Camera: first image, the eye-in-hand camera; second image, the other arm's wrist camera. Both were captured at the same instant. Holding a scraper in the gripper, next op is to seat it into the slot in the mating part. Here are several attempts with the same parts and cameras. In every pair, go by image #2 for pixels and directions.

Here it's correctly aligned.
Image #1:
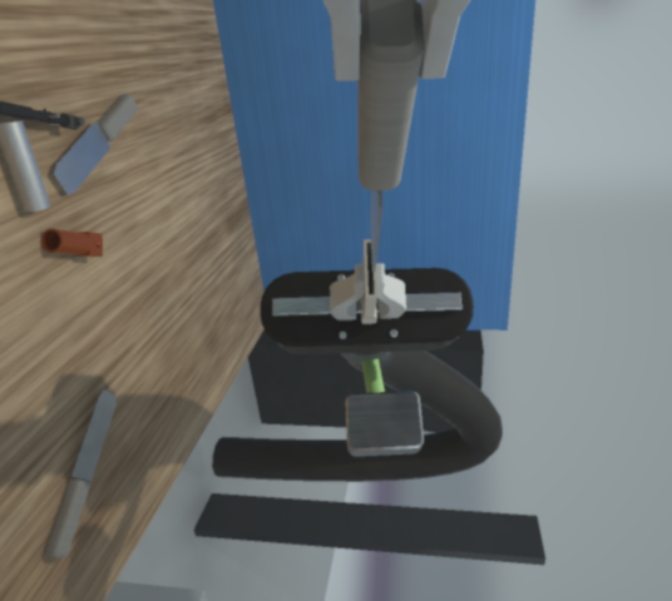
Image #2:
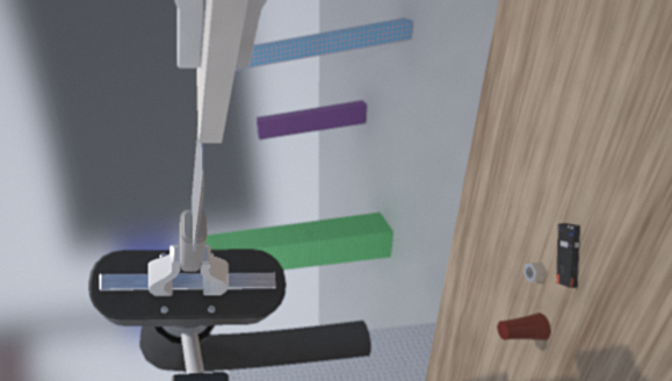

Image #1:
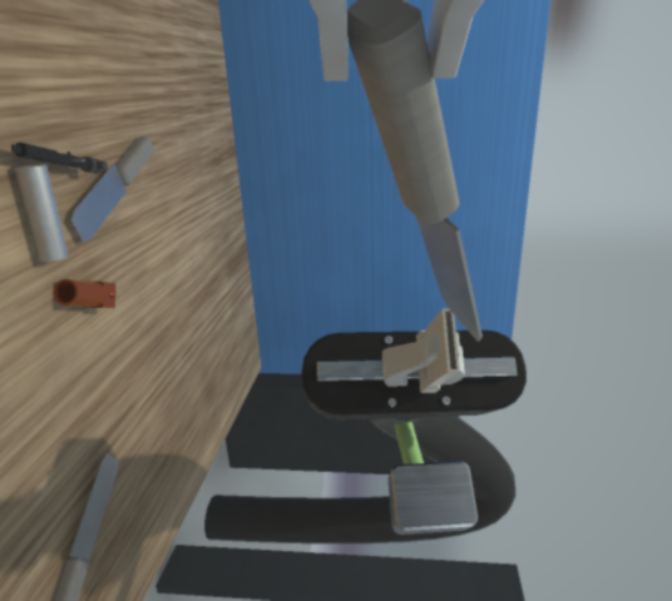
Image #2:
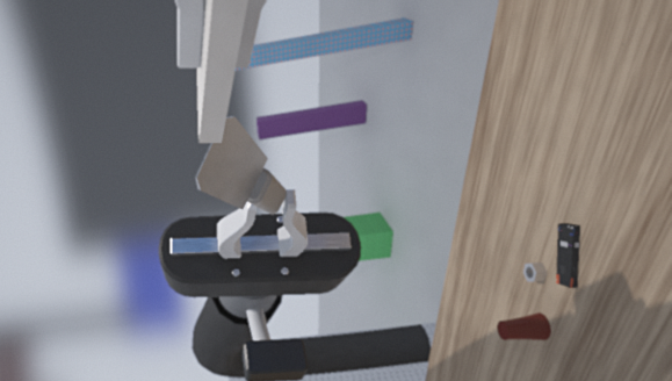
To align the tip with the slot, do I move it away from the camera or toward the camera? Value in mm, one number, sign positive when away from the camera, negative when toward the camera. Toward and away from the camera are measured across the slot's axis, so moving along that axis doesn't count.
+0.2

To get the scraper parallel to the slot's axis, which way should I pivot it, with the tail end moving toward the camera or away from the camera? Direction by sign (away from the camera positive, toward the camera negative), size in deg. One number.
-18

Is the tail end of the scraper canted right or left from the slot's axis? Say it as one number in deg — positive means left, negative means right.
-18

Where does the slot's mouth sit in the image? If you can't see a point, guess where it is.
(208, 88)

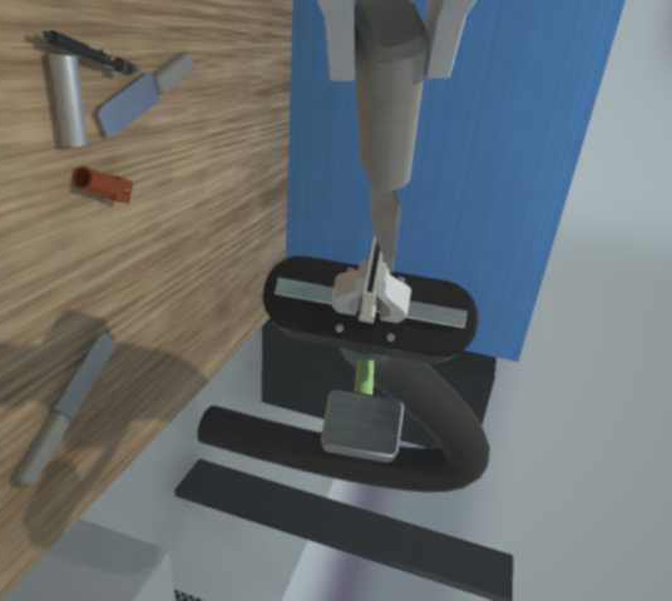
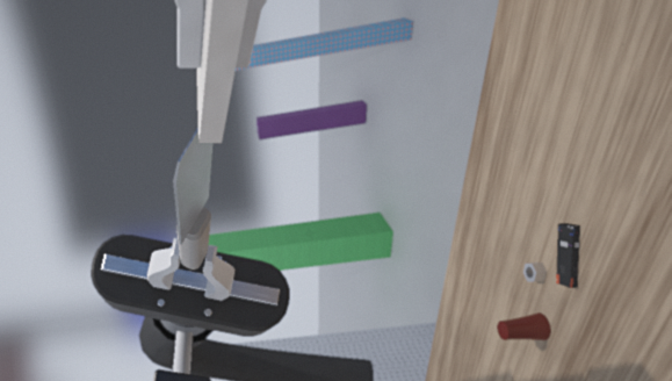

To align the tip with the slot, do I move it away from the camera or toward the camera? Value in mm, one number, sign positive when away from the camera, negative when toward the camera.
+0.3

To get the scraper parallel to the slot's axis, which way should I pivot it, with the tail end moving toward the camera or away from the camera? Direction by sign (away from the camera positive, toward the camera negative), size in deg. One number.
0

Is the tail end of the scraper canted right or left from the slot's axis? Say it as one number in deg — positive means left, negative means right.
-2

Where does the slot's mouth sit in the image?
(208, 88)

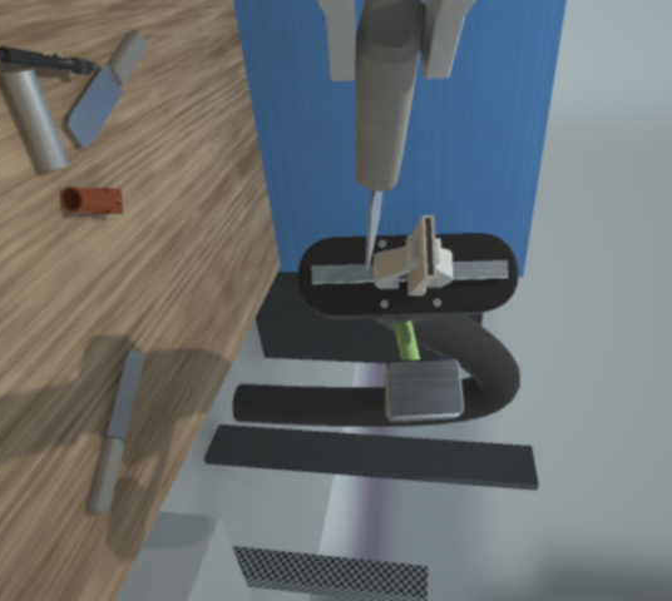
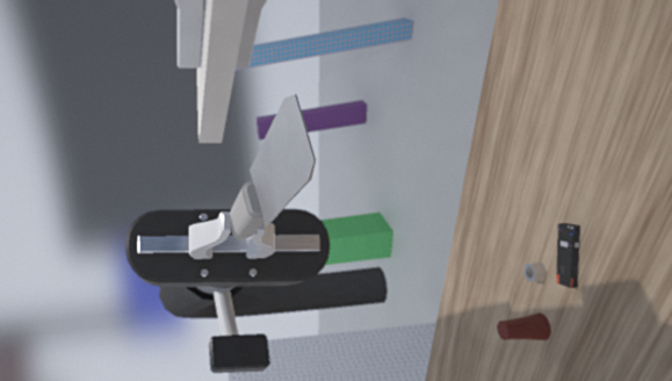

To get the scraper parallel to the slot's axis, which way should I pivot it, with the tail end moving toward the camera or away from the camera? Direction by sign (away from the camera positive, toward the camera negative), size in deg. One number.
-7

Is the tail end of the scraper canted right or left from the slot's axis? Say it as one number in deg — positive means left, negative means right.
+2

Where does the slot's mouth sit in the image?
(208, 88)
